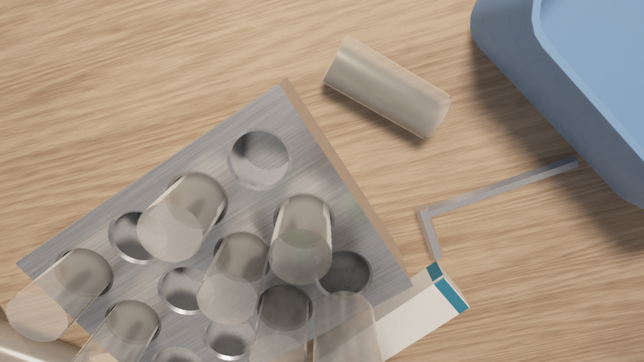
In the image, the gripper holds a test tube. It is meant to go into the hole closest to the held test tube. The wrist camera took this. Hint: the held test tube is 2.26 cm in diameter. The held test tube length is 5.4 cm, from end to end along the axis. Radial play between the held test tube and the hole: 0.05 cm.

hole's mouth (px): [343, 275]
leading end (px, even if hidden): [343, 313]
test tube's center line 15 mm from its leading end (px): [346, 343]
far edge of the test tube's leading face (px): [345, 334]
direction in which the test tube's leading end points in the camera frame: [0.00, -0.36, 0.93]
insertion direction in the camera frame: [0.00, -0.33, 0.94]
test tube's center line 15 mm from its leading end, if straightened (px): [346, 342]
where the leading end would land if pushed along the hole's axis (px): [340, 273]
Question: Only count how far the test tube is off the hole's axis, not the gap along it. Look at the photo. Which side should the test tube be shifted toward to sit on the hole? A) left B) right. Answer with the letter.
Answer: B
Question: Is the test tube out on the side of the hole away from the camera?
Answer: No
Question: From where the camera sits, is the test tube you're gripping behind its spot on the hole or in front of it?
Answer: In front
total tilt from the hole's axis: 1.7°
